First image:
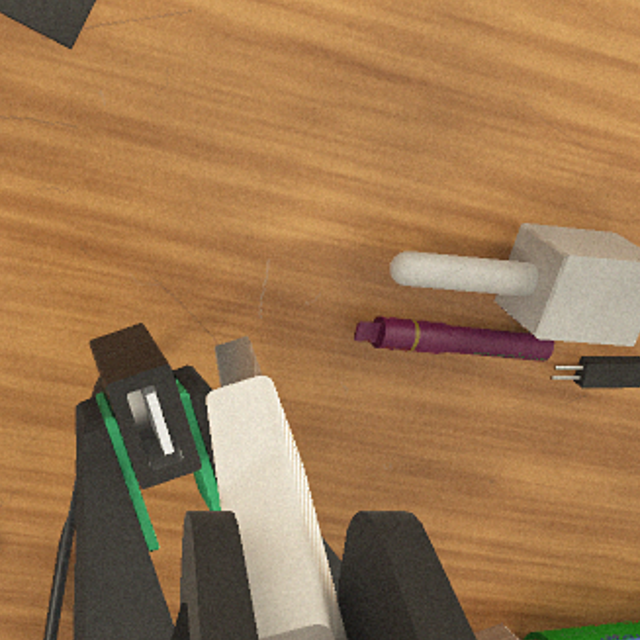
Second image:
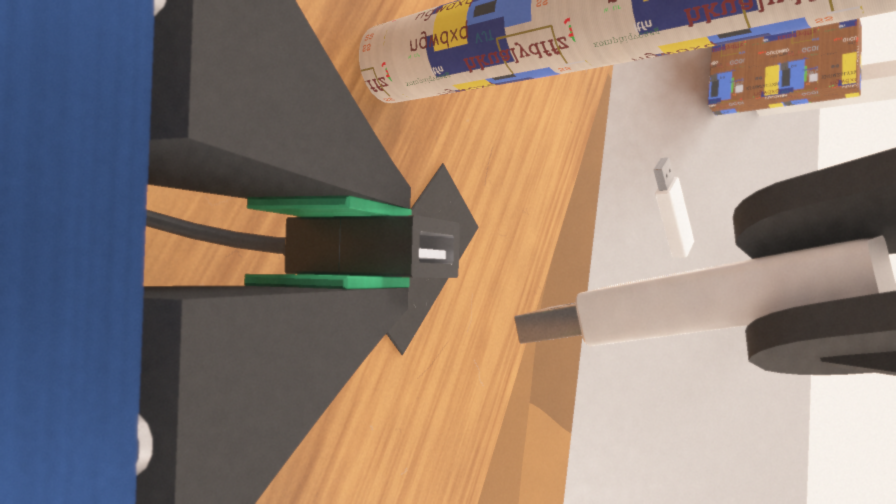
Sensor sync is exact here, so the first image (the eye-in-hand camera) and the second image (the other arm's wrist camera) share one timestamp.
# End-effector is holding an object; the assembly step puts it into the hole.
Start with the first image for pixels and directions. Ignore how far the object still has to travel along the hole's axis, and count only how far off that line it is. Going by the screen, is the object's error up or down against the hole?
The error is up on the screen.

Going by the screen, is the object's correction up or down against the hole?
The correction is down on the screen.

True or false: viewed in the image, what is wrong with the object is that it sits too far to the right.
True

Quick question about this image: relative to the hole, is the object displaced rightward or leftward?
It's displaced rightward.

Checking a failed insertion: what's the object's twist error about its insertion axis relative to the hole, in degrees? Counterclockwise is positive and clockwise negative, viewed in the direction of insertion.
5°

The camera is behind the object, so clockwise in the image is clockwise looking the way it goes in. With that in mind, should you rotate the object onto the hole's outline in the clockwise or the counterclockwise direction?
Rotate it in the clockwise direction.

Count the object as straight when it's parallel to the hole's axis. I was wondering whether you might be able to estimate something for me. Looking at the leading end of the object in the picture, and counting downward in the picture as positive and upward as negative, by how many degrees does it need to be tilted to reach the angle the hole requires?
+16°

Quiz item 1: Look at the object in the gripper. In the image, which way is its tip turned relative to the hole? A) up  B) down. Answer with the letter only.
A

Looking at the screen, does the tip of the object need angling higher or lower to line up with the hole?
Lower

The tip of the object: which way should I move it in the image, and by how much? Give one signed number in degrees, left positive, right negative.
7°

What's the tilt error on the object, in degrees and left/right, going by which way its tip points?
7° right

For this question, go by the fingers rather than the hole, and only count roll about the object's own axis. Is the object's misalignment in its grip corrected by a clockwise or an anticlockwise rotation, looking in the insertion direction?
Clockwise
